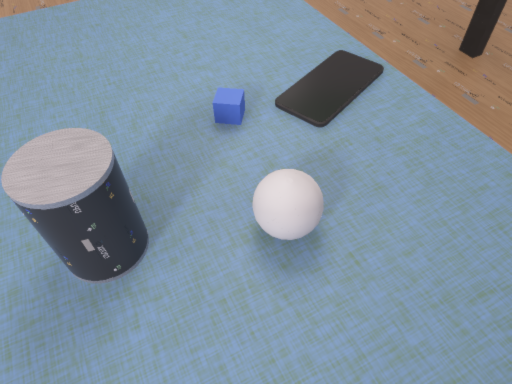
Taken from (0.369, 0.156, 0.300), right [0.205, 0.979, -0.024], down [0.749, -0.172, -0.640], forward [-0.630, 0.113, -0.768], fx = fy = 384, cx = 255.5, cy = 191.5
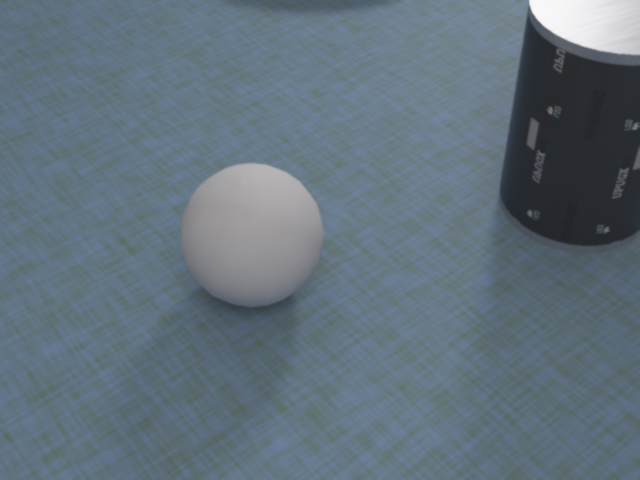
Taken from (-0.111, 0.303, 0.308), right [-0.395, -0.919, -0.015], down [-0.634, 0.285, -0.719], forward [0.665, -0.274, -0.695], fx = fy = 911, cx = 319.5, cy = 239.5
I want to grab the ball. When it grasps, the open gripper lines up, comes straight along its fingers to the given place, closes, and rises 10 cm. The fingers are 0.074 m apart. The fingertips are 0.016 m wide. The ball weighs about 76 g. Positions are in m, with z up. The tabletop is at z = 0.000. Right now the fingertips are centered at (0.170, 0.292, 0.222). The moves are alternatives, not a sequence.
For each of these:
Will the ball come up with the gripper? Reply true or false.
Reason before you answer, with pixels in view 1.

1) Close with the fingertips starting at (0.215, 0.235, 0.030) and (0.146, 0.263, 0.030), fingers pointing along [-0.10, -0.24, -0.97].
Open fingertips: (319, 245) and (325, 178)
Their height above the table: 0.030 m
Way in: clear.
The fingers overlap it by 0.015 m from their tips.
They meet a corner or a slope.
That's too steep for friction to hold.
Answer: false

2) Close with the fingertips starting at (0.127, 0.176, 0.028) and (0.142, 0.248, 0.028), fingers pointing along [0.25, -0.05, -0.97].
Open fingertips: (230, 180) and (308, 179)
Their height above the table: 0.028 m
Way in: clear.
The fingers overlap it by 0.015 m from their tips.
They only catch its edge, so the first finger pushes it aside.
Answer: false

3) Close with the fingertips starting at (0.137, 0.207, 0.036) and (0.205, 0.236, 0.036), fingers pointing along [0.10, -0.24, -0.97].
Open fingertips: (264, 176) and (317, 230)
Their height above the table: 0.036 m
Way in: clear.
The fingers overlap it by 0.026 m from their tips.
Width at the pads: 0.060 m
Once gripped, the pads press on it about 10° from head-on.
Weight: about 76 g
Center of mass: (287, 204)
The pads can hold that.
Answer: true
